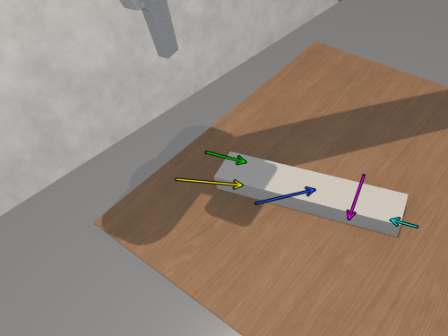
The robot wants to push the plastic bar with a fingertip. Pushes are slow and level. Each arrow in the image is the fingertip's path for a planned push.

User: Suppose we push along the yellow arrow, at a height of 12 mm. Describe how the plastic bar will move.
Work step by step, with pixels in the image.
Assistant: The push goes from (176, 179) to (241, 185).
In the image, it goes mostly right.
The center of mass is at (308, 191).
The push's line passes through the center of mass.
Pushing right, through the center of mass, slides it with almost no turn.
Answer: It slides along with almost no turn.
